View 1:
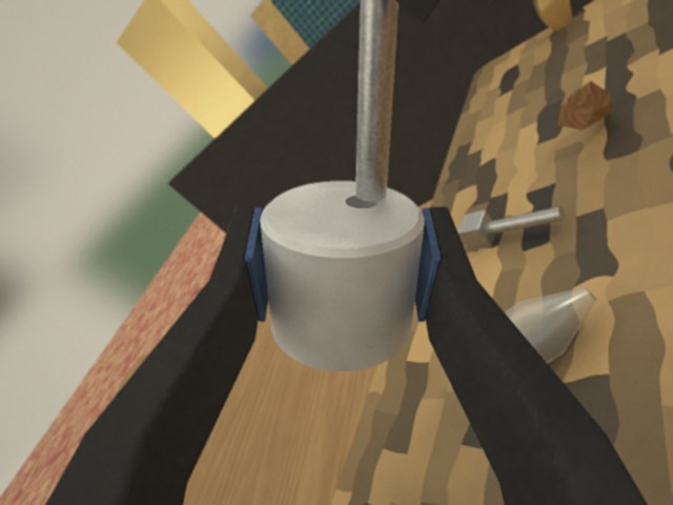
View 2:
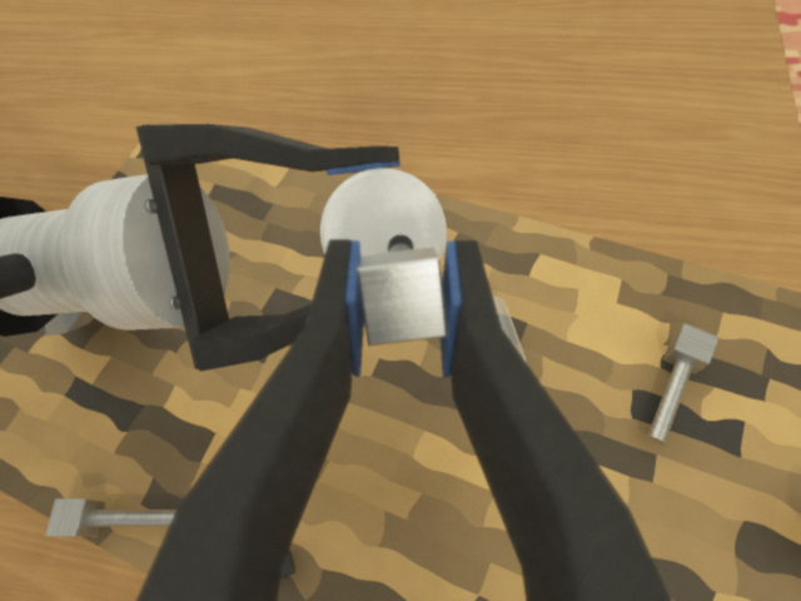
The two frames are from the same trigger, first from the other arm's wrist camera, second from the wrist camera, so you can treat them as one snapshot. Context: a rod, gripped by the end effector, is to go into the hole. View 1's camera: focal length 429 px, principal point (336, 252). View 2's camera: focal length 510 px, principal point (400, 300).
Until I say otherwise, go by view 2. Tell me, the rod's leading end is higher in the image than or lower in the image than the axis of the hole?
Lower
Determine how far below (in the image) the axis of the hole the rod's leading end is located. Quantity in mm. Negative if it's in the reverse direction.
2.2
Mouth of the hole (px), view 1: (361, 201)
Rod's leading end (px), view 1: (370, 195)
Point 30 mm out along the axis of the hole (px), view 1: (365, 69)
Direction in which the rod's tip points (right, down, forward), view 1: [0.00, 0.86, 0.52]
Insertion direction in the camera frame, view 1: [0.00, 0.86, 0.52]
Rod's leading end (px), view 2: (400, 255)
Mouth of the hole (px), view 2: (400, 247)
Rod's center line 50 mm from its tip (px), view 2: (402, 294)
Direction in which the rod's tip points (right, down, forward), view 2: [-0.01, -0.24, 0.97]
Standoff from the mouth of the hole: 1.8 mm
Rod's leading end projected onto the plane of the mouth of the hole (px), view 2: (400, 254)
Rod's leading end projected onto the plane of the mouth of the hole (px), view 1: (370, 202)
